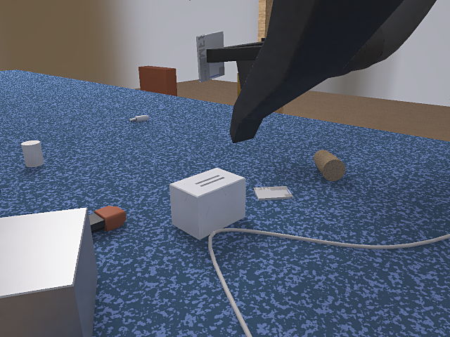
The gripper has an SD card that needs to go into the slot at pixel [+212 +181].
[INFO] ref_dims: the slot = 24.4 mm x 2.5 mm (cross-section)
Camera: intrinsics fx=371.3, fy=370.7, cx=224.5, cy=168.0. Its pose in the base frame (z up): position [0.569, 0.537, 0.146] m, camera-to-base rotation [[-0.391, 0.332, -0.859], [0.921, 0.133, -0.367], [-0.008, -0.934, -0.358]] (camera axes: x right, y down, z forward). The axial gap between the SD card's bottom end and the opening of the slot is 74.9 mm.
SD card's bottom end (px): (212, 78)
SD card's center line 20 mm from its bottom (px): (210, 51)
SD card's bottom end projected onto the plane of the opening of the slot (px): (214, 172)
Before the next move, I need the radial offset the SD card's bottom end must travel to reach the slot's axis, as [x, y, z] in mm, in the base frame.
[18.5, 7.2, 0.0]
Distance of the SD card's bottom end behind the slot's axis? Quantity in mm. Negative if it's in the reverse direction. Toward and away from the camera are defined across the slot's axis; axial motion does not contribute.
20
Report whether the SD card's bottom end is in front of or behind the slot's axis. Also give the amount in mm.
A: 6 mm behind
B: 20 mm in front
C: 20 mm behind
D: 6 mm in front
C
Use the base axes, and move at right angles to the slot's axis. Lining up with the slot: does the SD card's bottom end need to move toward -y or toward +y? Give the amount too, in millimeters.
+y, 7 mm
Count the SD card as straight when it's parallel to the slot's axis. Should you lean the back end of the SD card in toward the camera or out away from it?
away
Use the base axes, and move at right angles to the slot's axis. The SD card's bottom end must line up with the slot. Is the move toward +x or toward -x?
+x
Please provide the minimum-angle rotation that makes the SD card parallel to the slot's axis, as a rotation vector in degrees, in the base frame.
[3, -10, 0]
